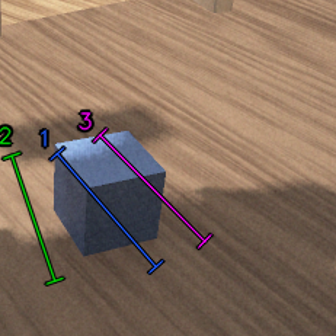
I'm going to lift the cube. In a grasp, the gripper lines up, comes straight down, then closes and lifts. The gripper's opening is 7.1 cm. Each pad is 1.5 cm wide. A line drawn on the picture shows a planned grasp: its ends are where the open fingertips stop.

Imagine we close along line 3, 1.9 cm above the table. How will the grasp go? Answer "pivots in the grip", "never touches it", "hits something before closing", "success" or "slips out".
success
